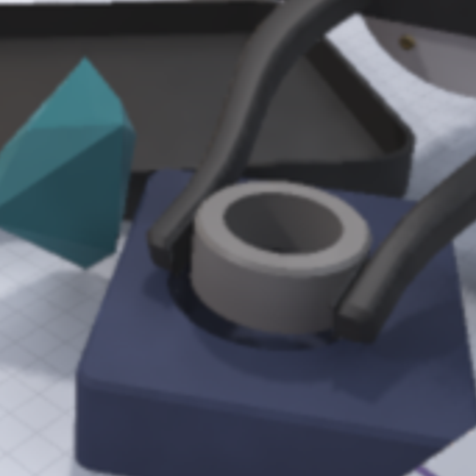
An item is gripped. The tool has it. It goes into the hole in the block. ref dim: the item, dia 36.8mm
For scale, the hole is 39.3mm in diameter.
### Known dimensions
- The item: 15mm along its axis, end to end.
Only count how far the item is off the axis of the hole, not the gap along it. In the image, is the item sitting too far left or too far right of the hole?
Right
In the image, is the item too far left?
No
